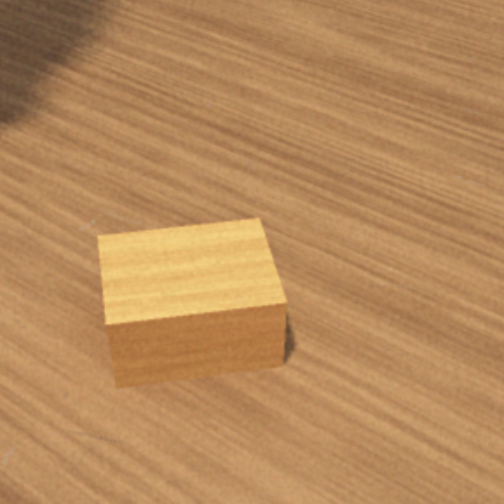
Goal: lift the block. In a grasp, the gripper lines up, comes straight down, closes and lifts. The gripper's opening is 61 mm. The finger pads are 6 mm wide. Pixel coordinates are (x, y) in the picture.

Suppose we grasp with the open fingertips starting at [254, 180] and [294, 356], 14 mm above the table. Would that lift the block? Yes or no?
No
